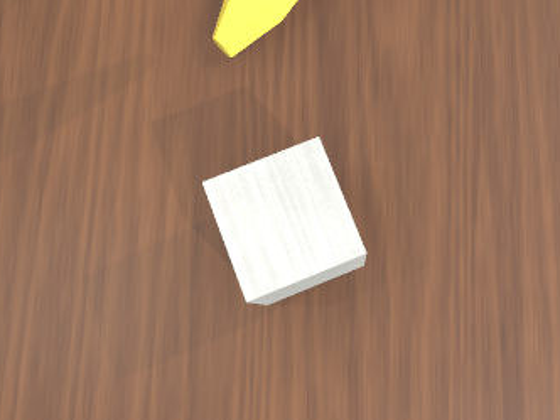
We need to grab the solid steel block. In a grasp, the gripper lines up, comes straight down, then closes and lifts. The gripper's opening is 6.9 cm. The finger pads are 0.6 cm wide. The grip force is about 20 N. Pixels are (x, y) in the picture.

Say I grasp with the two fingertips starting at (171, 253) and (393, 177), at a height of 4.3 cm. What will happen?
It's held firmly, and lifts cleanly.
